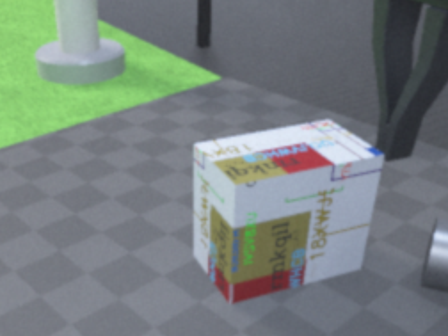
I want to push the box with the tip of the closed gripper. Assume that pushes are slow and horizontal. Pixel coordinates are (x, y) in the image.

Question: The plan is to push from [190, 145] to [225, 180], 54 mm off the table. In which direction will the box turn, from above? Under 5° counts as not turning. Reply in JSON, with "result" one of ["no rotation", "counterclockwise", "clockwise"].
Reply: {"result": "counterclockwise"}
